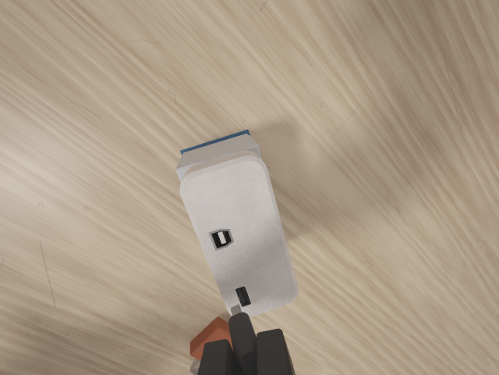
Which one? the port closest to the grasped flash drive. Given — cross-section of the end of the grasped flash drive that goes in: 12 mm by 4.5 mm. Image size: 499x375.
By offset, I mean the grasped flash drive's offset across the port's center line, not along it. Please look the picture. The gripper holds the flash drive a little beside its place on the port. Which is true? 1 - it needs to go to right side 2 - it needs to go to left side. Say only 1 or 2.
1
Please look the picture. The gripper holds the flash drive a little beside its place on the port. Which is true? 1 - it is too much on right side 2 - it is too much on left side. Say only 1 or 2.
2
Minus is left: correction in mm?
3.9 mm
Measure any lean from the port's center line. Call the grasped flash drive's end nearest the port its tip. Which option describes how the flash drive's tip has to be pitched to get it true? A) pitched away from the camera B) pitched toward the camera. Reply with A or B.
B
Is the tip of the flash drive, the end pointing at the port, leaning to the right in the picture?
No
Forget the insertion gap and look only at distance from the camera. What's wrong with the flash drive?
Too far from the camera.
